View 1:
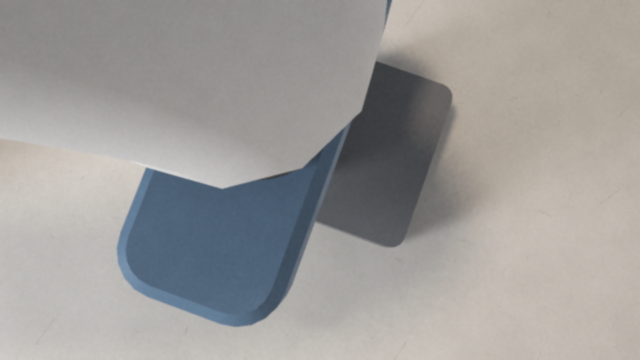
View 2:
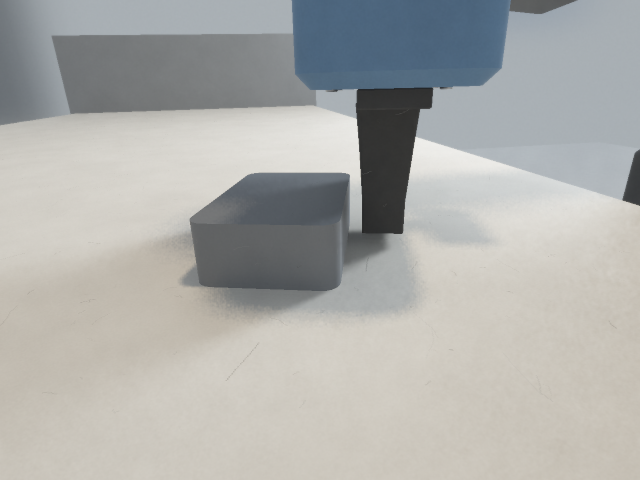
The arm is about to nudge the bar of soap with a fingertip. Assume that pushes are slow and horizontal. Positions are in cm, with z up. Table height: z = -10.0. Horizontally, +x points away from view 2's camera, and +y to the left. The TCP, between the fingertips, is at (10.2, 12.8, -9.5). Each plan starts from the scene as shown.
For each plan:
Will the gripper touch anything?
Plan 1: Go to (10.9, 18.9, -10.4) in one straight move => Yes.
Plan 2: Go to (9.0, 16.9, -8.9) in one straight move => Yes.
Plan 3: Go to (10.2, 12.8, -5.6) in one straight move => No.
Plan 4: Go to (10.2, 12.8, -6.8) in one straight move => No.
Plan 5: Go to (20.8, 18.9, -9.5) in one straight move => Yes.
